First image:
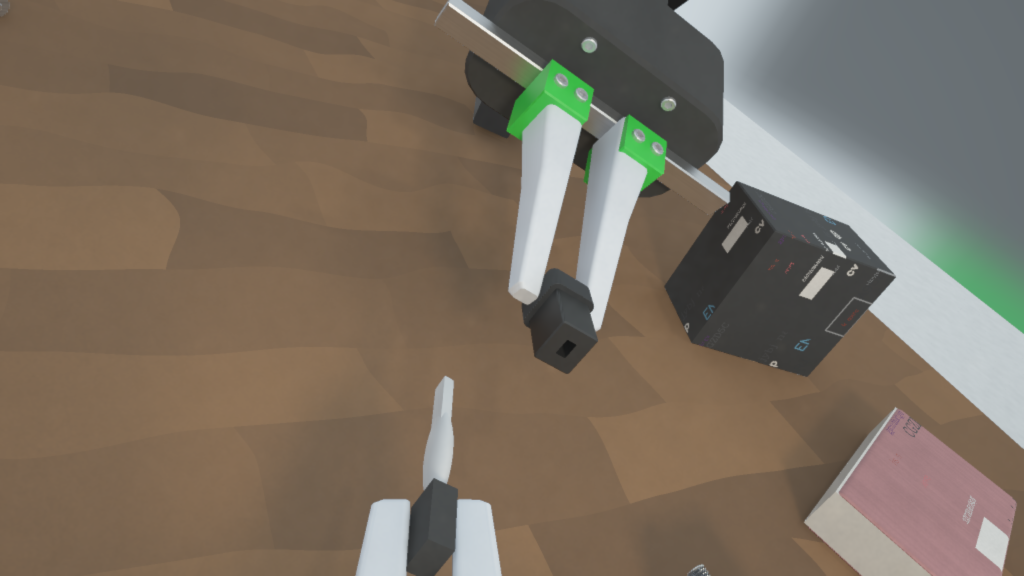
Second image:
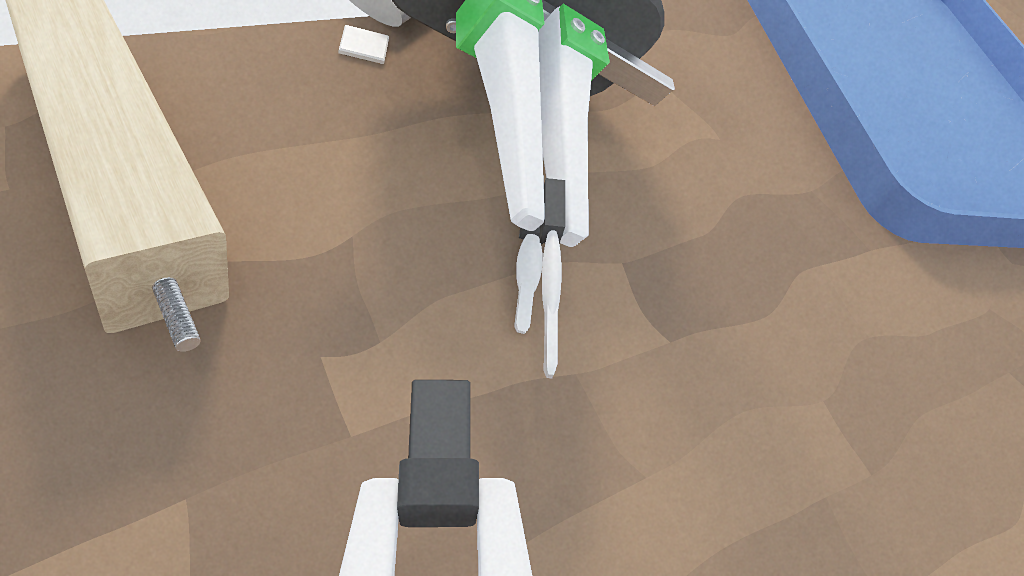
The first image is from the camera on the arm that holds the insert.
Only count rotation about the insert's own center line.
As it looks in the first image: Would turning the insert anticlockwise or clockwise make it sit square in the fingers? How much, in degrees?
anticlockwise, 29°
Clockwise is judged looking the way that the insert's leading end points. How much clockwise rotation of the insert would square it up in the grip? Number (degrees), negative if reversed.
-29
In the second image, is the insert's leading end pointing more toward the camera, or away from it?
toward
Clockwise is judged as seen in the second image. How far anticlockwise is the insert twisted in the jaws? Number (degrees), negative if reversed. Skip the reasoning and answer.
29
